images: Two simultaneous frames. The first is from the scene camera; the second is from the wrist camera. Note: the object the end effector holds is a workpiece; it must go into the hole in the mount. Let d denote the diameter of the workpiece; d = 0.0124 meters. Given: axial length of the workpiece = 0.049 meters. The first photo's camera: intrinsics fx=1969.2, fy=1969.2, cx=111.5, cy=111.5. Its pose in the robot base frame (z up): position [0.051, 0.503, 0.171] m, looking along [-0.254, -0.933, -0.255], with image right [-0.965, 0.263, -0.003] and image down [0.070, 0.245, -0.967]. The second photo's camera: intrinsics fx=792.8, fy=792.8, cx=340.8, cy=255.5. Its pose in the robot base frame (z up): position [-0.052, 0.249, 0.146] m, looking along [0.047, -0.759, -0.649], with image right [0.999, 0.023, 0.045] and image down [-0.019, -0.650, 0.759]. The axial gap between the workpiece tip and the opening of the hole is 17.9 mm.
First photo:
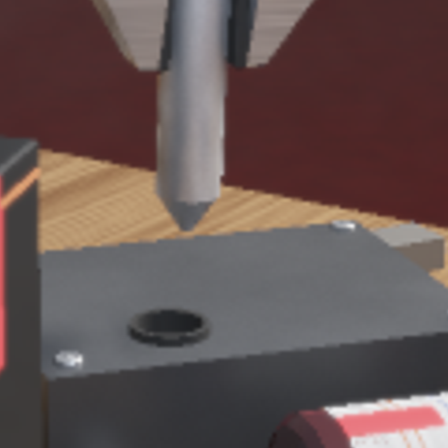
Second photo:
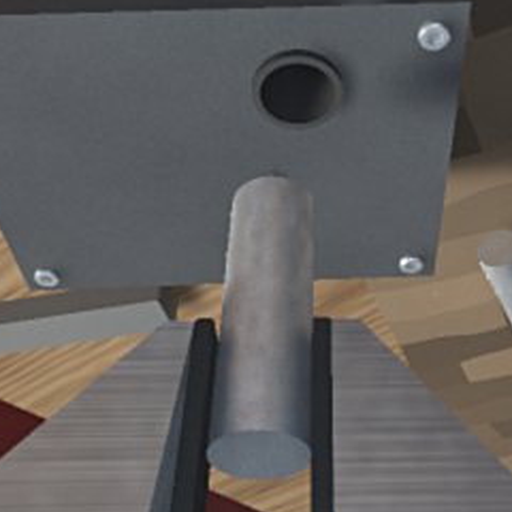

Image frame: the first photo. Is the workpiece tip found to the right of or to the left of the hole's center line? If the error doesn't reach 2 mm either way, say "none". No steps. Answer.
Right

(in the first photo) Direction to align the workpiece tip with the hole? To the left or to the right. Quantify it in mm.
Left, 3 mm

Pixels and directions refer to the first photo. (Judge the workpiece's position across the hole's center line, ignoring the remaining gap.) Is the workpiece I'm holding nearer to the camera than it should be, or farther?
It's farther than it should be.

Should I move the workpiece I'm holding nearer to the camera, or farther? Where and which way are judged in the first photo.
I should move it nearer.
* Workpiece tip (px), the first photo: [186, 229]
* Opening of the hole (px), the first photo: [169, 322]
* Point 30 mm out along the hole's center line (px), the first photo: [170, 172]
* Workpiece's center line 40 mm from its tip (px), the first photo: [194, 25]
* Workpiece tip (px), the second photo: [275, 173]
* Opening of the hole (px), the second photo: [297, 94]
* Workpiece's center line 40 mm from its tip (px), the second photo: [263, 388]
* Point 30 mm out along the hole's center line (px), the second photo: [299, 221]
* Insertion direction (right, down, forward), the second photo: [-0.04, -0.76, 0.65]
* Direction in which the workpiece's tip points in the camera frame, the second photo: [-0.02, -0.74, 0.67]
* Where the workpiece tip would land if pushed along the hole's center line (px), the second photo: [276, 102]
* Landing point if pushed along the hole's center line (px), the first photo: [185, 317]
